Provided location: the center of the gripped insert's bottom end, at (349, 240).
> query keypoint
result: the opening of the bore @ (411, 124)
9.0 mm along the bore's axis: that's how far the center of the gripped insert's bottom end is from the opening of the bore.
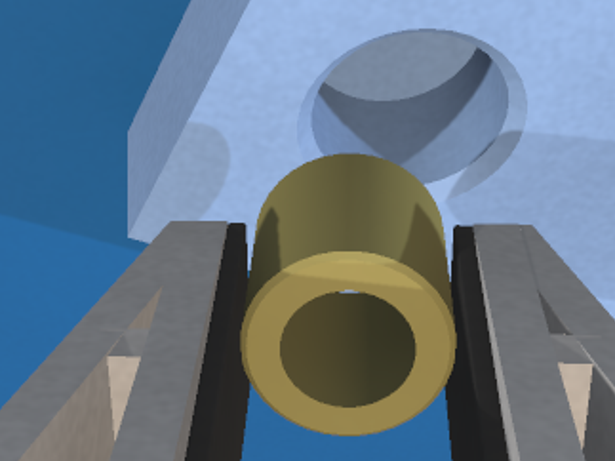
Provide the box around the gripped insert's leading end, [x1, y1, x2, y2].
[255, 153, 443, 322]
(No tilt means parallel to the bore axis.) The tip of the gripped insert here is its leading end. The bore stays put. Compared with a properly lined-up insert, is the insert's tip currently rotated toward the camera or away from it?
The tip is rotated 19° away from the camera.
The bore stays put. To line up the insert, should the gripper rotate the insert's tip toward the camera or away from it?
Rotate the tip 19° toward the camera.
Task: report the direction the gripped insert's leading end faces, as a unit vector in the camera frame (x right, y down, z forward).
[0.06, -0.51, 0.86]
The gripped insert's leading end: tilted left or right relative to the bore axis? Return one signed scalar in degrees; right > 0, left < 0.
3
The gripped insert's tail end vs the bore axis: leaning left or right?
left
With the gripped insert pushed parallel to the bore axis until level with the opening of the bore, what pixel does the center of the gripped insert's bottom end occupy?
(337, 157)
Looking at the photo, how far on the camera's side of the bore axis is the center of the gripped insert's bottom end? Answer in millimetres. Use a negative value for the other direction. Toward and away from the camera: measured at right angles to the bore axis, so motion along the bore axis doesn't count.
-1.9
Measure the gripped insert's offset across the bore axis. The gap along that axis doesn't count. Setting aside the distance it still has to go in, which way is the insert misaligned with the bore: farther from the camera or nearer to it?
Farther
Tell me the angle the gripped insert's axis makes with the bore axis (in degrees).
19°
